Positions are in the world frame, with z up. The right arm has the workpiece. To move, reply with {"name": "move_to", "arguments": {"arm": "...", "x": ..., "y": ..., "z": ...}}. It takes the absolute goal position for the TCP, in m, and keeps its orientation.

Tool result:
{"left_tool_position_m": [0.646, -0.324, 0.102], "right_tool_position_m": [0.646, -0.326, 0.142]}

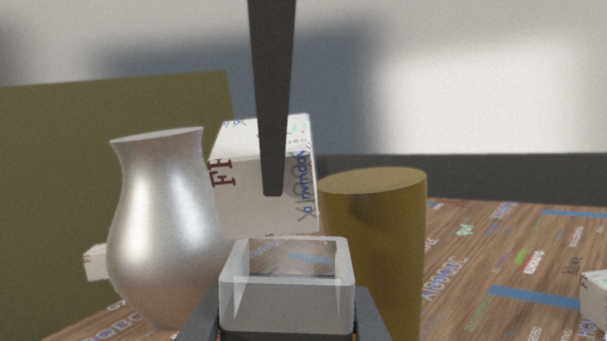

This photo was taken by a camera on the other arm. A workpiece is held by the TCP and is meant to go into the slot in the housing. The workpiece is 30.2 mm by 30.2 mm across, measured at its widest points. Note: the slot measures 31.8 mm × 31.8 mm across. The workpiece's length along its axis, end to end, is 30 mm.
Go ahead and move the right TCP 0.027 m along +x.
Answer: {"name": "move_to", "arguments": {"arm": "right", "x": 0.673, "y": -0.326, "z": 0.142}}
